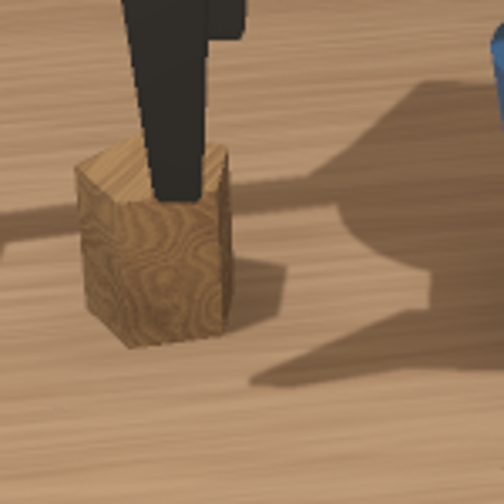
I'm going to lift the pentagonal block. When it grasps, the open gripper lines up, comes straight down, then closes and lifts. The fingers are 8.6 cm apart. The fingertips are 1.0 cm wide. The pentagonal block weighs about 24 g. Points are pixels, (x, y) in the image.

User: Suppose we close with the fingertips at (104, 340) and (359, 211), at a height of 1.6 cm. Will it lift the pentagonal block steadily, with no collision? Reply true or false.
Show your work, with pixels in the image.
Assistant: Way in: clear.
The fingers overlap it by 2.4 cm from their tips.
They meet a corner or a slope.
That's too steep for friction to hold.
Answer: false
